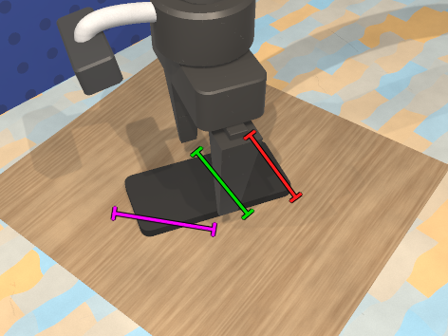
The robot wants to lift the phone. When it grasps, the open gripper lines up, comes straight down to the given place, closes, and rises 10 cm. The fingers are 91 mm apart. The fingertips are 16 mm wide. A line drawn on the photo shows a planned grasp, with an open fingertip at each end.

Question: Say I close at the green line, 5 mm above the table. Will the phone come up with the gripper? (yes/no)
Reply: yes
